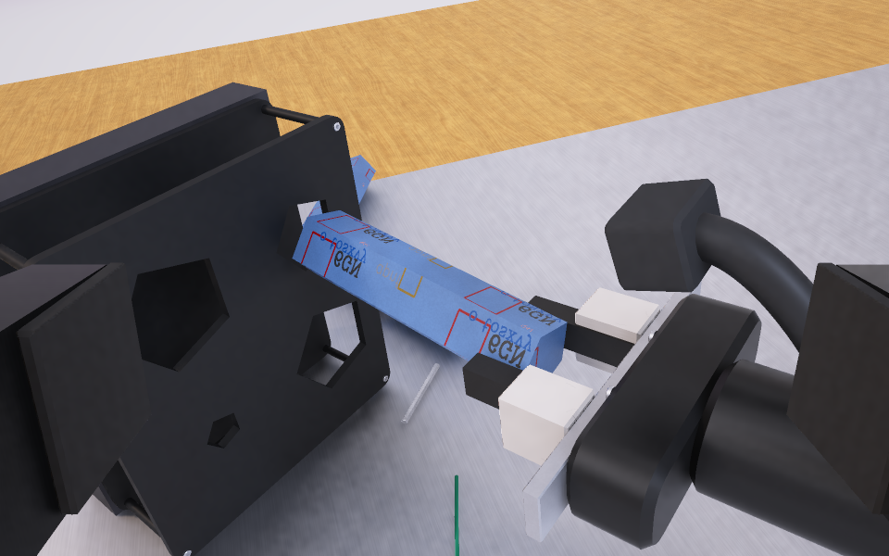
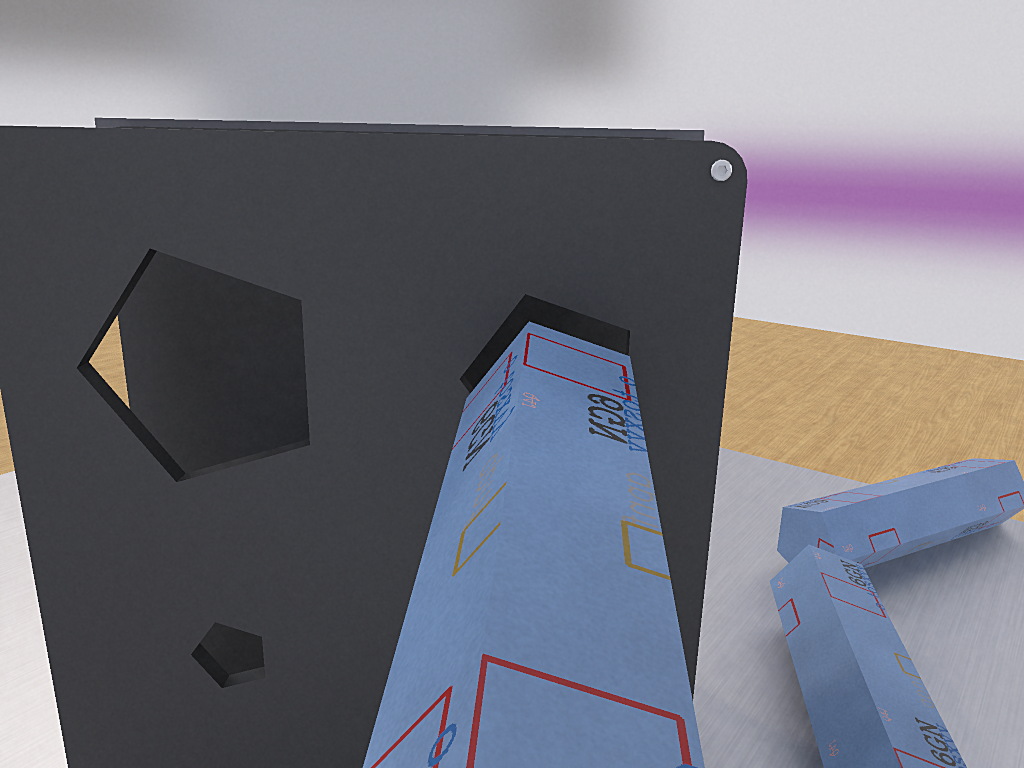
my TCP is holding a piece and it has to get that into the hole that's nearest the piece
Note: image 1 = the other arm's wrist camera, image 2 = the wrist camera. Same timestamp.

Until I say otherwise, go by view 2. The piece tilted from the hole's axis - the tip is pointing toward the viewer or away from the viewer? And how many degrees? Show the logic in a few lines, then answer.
If it were straight, the piece would be seen about 19° from end-on
It's seen about 25° from end-on
Its back end leans 25 - 19 = 6° away from the viewer, so its tip points toward the viewer
=> 6 deg toward
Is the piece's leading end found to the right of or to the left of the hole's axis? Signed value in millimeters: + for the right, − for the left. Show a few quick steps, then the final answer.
Tip at [554, 402], hole at [551, 381]
Gap along the axis ≈ 8.9 mm
Pushed straight in, it lands at [553, 388]
Its miss has a component of 1.5 px to the right
Scale that way ≈ 4.68 px/mm
Offset = 1.5 / 4.68 = 0.3 mm
=> 0.3
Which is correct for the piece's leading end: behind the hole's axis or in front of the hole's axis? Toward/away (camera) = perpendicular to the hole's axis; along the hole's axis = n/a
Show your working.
View 2: tip at [554, 402], hole at [551, 381]
View 1: tip at [320, 241], hole at [306, 234]
Let g be the gap along the axis, d the offset away from view 2's camera, and s the offset to the right in view 2
s ≈ 0.3 mm
In view 2 it looks 4.2 mm out along the axis: 0.29 g + 0.96 d = 4.2
In view 1 it looks 7.3 mm out along the axis: 0.71 g + 0.53 d + 0.47 s = 7.3
Solving: g = 8.8 mm, d = 1.7 mm
=> Behind
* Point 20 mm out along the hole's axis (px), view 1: [335, 244]
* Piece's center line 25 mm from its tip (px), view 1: [356, 260]
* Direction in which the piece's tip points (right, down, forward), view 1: [-0.77, -0.39, 0.50]
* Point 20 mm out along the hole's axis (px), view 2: [553, 412]
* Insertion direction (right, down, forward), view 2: [0.03, -0.30, 0.95]
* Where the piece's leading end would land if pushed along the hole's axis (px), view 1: [308, 236]
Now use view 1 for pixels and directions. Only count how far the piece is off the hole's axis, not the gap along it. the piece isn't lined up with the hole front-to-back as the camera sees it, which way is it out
back, away from the camera
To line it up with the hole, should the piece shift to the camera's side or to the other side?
the camera's side
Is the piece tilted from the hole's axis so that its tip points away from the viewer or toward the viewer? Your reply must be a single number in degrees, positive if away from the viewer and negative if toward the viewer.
-3
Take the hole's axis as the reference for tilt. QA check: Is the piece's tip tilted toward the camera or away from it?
The tip is tilted 3° toward the camera.
